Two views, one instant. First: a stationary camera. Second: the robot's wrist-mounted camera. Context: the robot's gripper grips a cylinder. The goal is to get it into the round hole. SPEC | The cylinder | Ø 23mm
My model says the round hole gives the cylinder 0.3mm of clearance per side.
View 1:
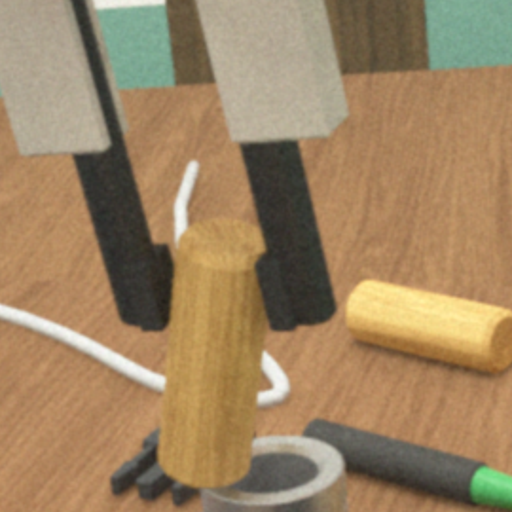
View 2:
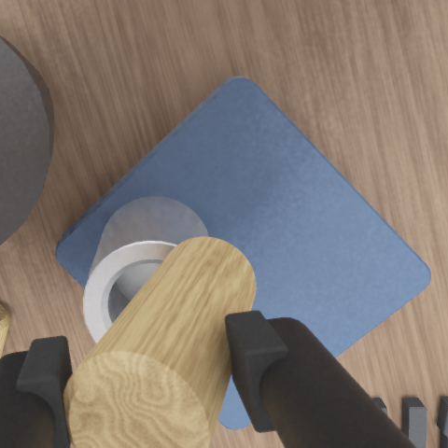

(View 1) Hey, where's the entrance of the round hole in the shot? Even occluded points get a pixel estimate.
(271, 467)
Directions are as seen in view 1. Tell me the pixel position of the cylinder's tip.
(203, 465)
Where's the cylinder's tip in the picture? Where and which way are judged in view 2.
(209, 279)
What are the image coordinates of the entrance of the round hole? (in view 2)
(153, 309)
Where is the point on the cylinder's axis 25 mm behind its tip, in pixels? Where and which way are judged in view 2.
(187, 321)
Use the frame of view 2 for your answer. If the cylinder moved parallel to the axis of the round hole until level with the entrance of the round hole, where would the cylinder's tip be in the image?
(208, 275)
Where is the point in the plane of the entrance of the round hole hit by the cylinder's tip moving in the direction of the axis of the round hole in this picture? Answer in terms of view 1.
(204, 474)
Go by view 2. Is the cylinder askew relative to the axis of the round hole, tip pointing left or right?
right
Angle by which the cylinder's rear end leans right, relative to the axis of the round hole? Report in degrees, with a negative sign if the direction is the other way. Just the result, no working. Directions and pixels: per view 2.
-15
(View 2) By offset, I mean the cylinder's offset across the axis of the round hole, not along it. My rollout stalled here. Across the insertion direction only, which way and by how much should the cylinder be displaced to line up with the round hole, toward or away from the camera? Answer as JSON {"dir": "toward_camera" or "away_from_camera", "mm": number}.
{"dir": "away_from_camera", "mm": 8.3}
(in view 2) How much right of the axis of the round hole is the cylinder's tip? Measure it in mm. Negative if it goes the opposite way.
14.4
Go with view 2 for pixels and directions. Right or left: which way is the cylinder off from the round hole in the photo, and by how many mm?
Right, 14.4 mm
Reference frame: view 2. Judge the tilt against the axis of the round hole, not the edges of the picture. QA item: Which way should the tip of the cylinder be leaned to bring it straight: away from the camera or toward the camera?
The tip should be leaned 2° toward the camera.
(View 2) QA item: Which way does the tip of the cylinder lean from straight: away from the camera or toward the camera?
The tip leans 2° away from the camera.
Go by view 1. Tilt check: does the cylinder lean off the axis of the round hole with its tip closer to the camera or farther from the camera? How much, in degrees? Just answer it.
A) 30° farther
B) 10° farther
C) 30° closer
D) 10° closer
B
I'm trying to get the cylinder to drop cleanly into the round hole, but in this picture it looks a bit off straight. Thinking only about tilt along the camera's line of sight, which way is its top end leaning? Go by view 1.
Toward the camera
